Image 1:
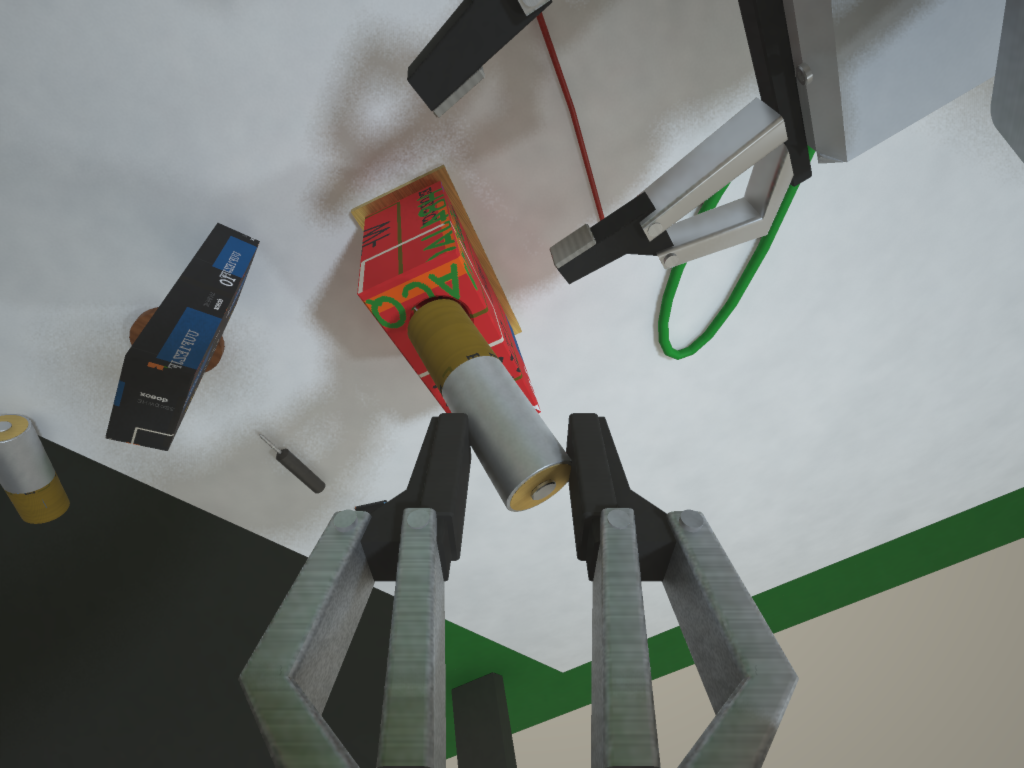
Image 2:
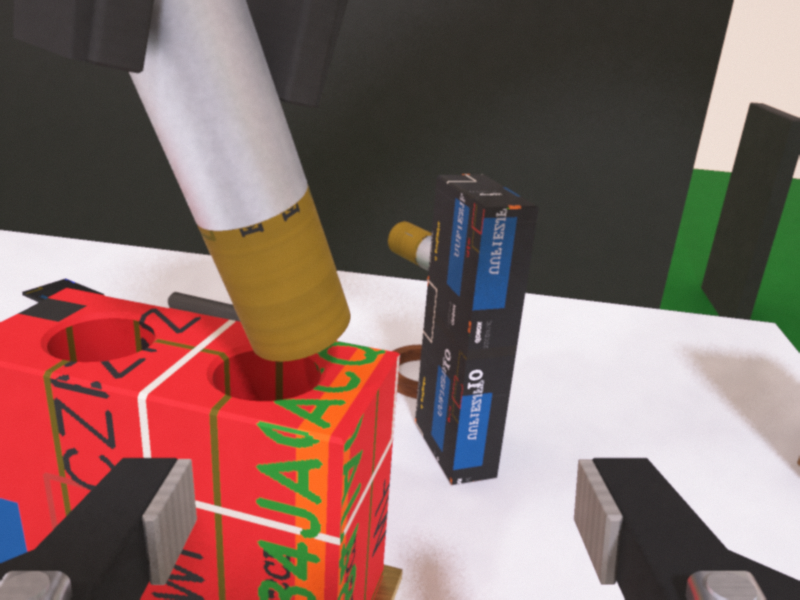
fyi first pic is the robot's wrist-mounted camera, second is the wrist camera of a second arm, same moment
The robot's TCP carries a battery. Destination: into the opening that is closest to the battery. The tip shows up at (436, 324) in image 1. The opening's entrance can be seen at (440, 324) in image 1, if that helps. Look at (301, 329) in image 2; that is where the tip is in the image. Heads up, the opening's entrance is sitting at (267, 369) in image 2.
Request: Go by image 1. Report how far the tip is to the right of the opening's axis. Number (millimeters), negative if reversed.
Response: -1.4
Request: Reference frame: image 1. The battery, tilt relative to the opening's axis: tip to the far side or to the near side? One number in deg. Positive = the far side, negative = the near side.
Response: -9
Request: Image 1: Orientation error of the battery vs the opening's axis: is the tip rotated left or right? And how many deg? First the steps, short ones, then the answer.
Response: Tip at (436, 324)
50 mm back along its center line: (505, 431)
If it were straight, that would be at (450, 429)
The difference has a component of 55.9 px right
At about 3.67 px/mm, that's 55.9 / 3.67 = 15.2 mm
Its back end leans asin(15.2 / 50) = 18° that way, so its tip points left
Answer: 18° left
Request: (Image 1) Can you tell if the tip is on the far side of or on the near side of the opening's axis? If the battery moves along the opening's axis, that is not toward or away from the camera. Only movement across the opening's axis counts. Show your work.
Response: Image 1: tip at (436, 324), opening at (440, 324)
Image 2: tip at (301, 329), opening at (267, 369)
Let g be the gap along the axis, d the offset away from image 1's camera, and s the offset to the right in image 1
s ≈ -1.4 mm
In image 1 it looks -0.4 mm out along the axis: 0.56 g + 0.83 d + 0.01 s = -0.4
In image 2 it looks 7.9 mm out along the axis: 0.87 g + 0.36 d - 0.34 s = 7.9
Solving: g = 12.1 mm, d = -8.6 mm
Answer: Near side
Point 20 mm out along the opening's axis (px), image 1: (445, 357)
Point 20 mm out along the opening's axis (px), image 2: (266, 284)
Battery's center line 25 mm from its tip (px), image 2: (259, 221)
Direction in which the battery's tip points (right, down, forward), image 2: [0.23, 0.81, 0.53]
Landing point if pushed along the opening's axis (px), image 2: (301, 381)
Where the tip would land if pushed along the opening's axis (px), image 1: (433, 305)
